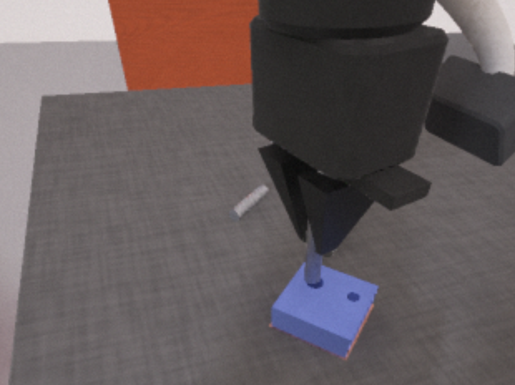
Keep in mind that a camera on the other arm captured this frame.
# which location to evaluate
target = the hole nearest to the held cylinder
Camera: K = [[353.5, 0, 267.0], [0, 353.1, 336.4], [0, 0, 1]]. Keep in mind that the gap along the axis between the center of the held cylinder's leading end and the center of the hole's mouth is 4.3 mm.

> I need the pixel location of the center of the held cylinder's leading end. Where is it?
[311, 278]
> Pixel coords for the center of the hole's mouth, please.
[315, 282]
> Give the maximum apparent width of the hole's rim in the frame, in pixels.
18 px
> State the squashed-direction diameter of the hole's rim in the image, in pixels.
12 px
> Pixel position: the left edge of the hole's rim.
[306, 280]
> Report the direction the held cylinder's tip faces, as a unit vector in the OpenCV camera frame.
[0.03, 0.62, 0.78]
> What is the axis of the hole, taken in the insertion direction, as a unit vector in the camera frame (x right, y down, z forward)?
[-0.01, 0.59, 0.81]
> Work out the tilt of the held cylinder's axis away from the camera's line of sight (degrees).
48°
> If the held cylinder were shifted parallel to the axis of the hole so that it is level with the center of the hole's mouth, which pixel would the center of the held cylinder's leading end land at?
[311, 283]
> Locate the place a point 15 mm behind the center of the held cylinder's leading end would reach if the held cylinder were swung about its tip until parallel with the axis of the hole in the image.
[314, 258]
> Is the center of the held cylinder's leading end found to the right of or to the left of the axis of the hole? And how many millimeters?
left, 2.3 mm
